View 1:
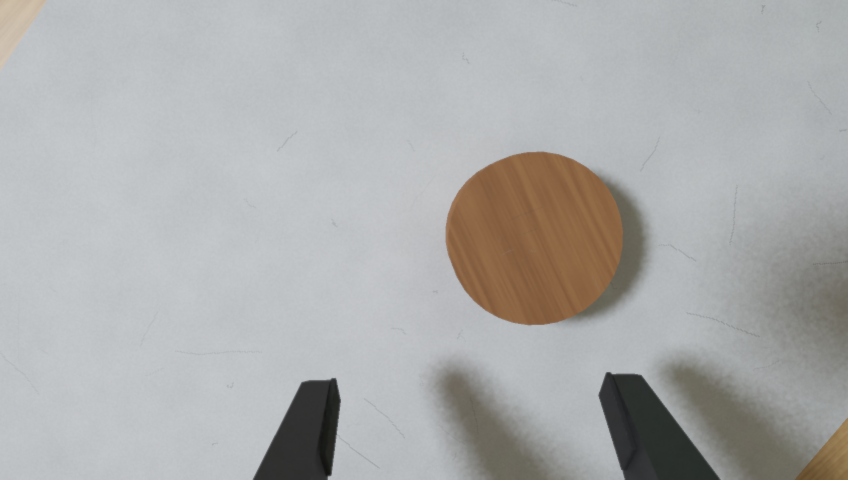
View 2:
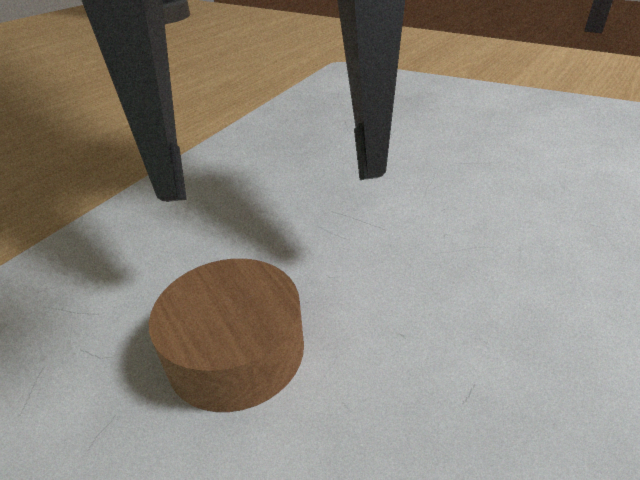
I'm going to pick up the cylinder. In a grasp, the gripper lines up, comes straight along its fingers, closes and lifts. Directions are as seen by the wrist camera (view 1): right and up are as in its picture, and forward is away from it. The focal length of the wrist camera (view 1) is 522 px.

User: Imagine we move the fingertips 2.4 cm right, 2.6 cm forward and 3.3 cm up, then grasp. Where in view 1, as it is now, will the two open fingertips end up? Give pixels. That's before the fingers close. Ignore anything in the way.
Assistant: (437, 250) and (654, 245)

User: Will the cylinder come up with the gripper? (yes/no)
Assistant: yes
